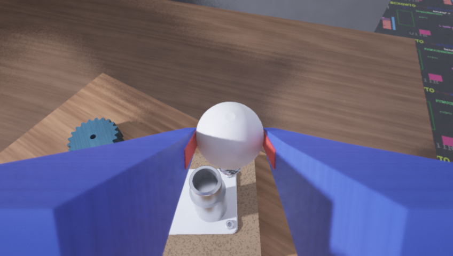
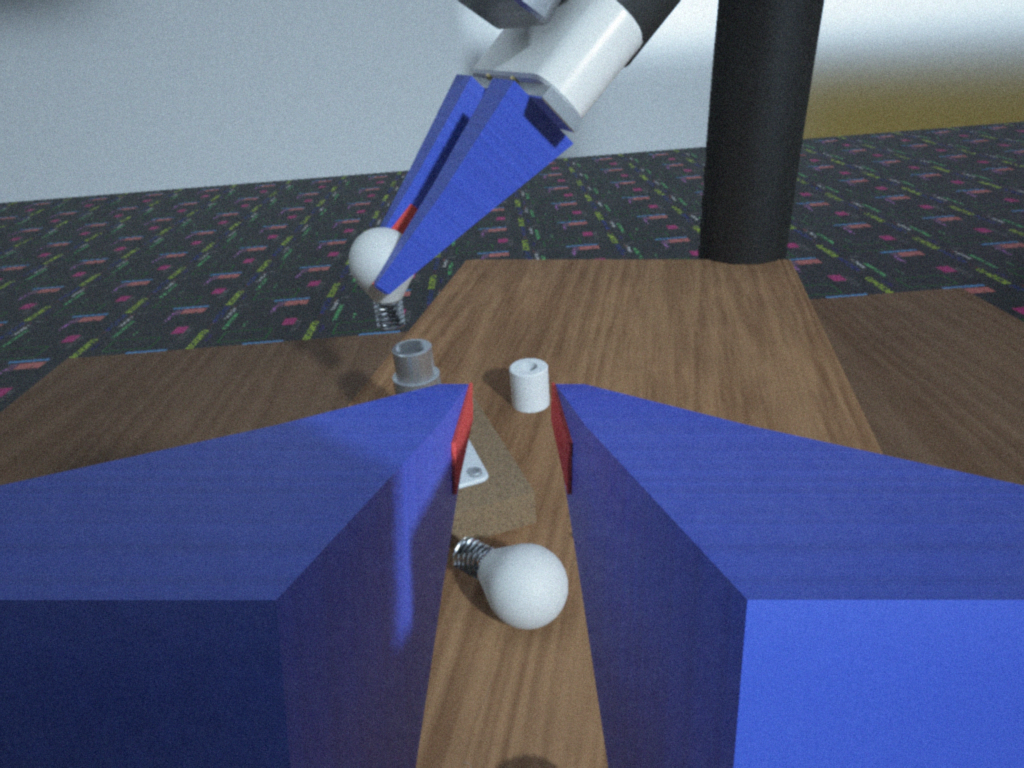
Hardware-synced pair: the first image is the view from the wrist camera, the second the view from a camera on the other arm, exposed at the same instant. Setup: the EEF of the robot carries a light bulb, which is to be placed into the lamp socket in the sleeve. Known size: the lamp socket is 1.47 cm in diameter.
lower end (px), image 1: (229, 164)
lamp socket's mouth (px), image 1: (205, 180)
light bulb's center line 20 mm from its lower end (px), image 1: (229, 148)
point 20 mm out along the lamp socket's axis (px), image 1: (201, 164)
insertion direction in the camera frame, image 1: [0.01, 0.57, 0.82]
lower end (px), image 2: (391, 325)
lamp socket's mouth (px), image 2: (411, 347)
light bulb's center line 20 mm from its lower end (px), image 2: (386, 286)
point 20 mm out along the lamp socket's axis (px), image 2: (405, 307)
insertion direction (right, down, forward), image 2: [0.07, 0.87, 0.48]
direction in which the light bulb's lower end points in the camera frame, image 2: [0.04, 0.89, 0.46]
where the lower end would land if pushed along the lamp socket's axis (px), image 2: (393, 338)
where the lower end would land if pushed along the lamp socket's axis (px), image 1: (230, 170)
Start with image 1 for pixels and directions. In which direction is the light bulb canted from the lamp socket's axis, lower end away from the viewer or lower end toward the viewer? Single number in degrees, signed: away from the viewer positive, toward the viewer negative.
+2
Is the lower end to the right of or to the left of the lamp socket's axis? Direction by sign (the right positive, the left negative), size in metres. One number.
+0.0150
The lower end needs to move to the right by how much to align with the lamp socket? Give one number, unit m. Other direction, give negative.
-0.0150
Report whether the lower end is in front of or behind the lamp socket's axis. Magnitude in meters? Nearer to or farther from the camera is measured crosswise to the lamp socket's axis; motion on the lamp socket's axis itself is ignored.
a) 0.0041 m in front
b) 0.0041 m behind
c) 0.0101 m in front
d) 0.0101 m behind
b
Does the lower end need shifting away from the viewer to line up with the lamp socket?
no
